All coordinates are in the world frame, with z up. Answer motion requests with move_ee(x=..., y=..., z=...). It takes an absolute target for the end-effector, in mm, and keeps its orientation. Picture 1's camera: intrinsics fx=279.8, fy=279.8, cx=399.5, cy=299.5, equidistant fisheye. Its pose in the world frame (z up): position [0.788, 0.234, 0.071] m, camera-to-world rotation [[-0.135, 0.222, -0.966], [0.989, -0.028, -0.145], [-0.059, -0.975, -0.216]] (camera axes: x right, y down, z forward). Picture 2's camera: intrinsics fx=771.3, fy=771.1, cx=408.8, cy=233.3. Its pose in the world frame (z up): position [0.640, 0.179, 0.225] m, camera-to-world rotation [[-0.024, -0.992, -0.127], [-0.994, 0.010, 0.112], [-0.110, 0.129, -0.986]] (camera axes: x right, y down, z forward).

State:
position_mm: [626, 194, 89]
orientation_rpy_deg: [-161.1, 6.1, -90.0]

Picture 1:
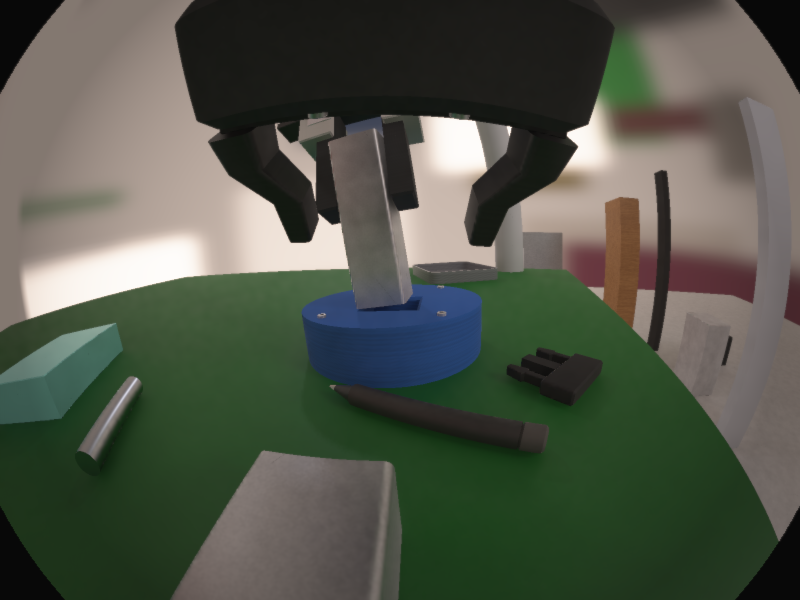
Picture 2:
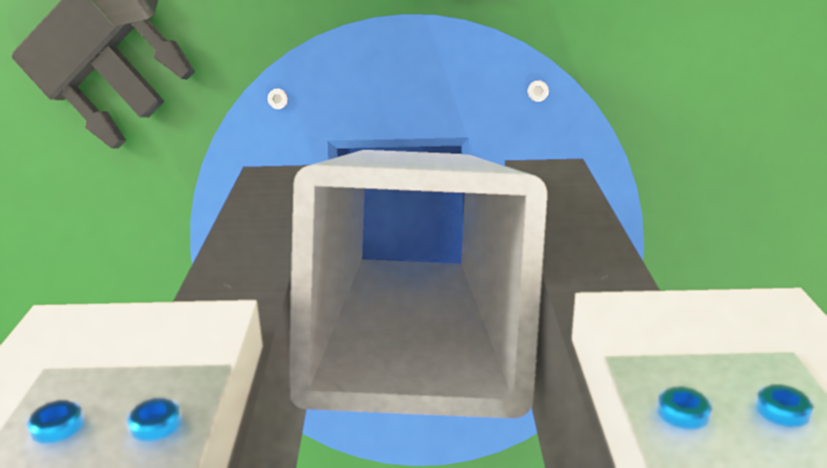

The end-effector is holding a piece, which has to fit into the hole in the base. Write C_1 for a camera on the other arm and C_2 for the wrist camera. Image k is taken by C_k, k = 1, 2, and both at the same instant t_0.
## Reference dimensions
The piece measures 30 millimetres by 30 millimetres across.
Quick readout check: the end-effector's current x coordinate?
626
